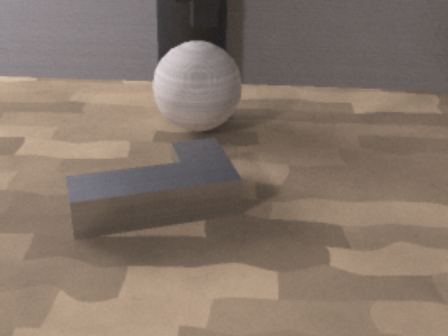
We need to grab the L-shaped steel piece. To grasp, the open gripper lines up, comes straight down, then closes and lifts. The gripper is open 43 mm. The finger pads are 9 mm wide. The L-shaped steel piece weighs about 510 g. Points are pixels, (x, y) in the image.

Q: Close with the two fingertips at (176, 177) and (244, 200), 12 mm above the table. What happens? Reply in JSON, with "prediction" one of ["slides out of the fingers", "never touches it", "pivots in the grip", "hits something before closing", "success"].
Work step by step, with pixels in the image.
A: Way in: a finger hits the L-shaped steel piece at (180, 158).
Answer: {"prediction": "hits something before closing"}
